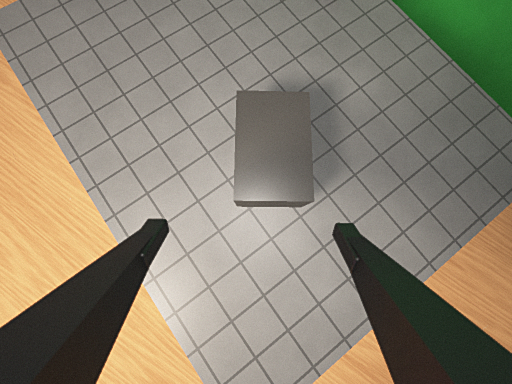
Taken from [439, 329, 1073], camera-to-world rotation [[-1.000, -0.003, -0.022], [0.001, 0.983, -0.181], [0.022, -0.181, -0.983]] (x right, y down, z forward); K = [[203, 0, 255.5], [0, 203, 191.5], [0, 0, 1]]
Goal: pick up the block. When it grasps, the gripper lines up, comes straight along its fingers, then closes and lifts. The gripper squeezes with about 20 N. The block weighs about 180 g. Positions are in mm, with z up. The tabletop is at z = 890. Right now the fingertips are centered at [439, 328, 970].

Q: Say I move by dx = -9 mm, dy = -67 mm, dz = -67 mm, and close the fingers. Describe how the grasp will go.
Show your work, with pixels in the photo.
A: Open fingertips: [214, 149] and [307, 151]
Their height above the table: 13 mm
Way in: clear.
The fingers overlap it by 36 mm from their tips.
Width at the pads: 58 mm
Once gripped, the pads press on it head-on.
Weight: about 180 g
Center of mass: [271, 152]
The pads can hold that.
Answer: It's held firmly, and lifts cleanly.
